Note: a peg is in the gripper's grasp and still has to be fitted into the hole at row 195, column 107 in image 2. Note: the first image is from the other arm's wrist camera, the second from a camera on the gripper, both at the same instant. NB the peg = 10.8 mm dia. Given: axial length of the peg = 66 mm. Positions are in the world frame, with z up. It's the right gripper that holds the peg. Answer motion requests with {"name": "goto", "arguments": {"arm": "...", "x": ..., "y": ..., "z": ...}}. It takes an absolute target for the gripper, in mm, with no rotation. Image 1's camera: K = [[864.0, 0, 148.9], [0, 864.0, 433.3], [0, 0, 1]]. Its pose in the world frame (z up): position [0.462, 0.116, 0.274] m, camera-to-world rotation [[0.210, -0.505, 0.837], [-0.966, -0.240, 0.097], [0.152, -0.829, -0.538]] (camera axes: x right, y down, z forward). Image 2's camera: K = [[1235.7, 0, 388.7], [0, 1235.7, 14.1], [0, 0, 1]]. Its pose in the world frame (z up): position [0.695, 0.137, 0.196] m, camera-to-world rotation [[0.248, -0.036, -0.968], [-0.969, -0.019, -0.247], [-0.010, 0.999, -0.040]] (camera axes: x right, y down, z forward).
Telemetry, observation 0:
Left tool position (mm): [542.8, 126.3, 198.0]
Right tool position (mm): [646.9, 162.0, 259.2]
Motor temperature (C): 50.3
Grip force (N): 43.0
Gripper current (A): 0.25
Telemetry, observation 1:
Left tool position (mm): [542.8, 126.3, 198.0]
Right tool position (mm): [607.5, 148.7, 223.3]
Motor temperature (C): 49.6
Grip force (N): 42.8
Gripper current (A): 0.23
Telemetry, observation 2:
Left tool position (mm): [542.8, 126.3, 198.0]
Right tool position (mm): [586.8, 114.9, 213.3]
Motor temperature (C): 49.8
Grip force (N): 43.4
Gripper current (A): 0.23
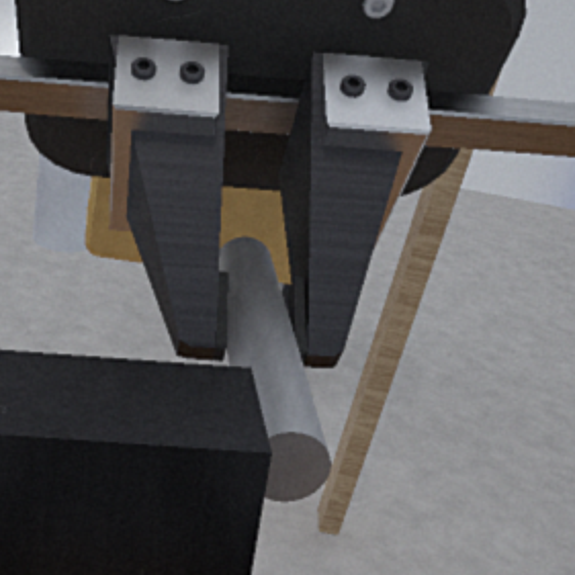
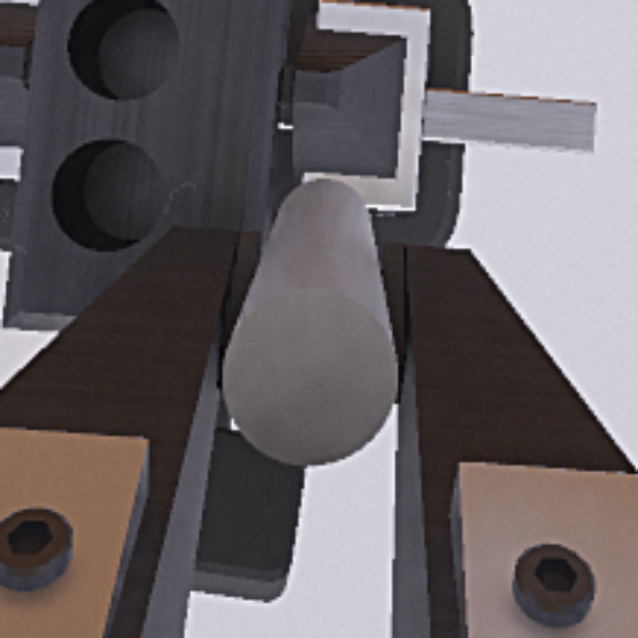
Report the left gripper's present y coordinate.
126.3
